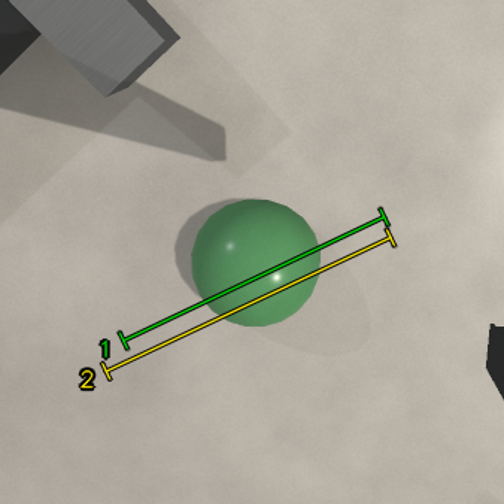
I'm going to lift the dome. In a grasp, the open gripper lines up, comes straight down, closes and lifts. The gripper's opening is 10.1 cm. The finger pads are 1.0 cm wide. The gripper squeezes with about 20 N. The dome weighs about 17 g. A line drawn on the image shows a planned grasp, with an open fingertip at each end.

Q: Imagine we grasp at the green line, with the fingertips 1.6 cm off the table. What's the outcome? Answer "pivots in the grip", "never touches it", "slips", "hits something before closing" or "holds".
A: slips
